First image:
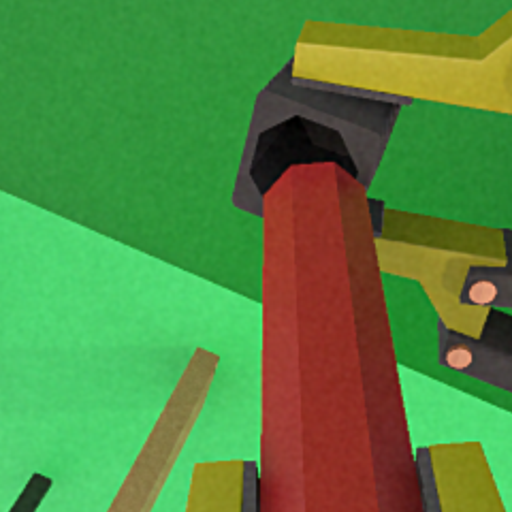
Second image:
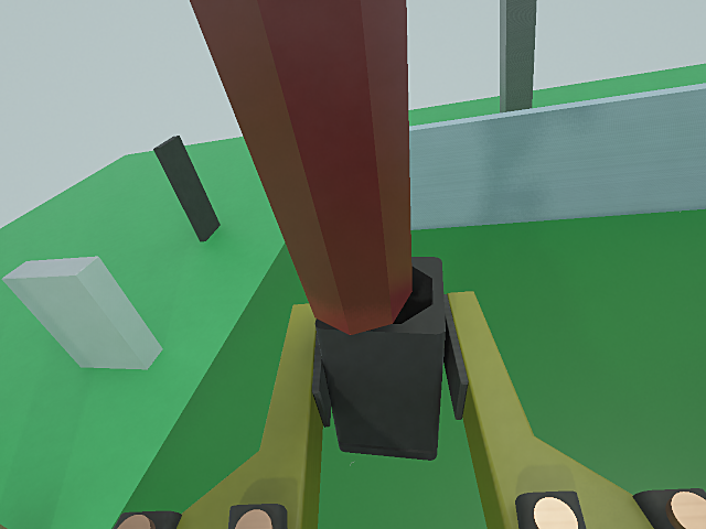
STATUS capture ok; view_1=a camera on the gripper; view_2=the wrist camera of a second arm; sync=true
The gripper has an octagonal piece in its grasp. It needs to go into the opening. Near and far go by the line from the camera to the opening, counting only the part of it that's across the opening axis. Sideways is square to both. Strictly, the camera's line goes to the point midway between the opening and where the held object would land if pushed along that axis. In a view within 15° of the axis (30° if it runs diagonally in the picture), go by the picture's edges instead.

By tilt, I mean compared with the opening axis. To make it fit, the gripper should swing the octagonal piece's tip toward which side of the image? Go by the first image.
Right
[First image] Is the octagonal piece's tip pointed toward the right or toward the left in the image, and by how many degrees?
Toward the left, 16°
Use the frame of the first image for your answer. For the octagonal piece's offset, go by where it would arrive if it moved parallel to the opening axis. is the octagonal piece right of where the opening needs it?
yes
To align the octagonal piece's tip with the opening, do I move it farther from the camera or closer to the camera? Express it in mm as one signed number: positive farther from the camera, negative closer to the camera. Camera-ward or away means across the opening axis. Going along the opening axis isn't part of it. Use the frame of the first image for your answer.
-2.6
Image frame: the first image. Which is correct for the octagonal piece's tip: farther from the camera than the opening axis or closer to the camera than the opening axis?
Farther
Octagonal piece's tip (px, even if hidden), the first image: [315, 207]
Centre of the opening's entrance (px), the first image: [302, 172]
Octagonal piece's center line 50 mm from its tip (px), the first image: [333, 430]
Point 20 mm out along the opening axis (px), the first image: [268, 227]
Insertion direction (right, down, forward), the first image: [0.27, -0.61, 0.75]
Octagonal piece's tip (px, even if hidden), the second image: [359, 291]
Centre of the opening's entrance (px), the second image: [383, 289]
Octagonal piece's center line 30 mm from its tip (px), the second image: [326, 130]
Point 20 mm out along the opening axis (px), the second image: [377, 182]
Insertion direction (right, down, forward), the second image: [0.09, 0.81, 0.58]
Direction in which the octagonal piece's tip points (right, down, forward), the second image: [0.13, 0.61, 0.78]
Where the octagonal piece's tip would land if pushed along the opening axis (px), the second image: [360, 303]
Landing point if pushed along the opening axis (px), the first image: [318, 200]
